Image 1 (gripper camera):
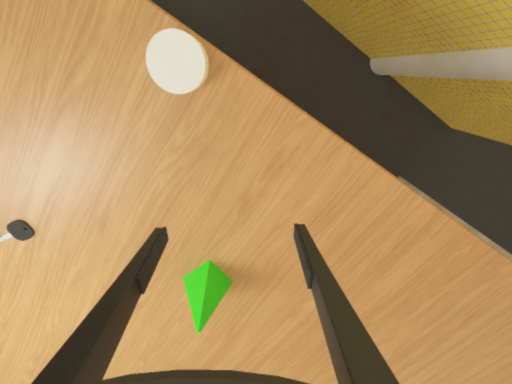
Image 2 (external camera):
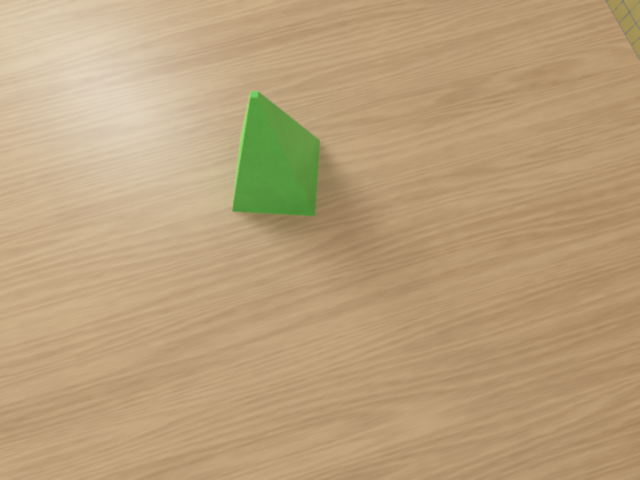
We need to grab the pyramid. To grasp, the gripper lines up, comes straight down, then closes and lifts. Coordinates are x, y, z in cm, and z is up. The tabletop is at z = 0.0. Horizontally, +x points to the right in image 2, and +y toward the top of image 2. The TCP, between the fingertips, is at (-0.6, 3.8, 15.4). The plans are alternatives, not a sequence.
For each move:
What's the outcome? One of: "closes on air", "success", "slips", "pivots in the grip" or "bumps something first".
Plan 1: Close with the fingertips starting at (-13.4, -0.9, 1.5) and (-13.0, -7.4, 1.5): closes on air
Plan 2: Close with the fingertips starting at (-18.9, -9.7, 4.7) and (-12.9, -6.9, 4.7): slips
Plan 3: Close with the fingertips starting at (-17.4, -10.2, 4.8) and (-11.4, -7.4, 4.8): closes on air
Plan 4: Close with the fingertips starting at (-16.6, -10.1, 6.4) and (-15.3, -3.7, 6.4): success
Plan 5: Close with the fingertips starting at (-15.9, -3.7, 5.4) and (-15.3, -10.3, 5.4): success
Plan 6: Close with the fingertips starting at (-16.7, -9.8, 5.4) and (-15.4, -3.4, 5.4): success
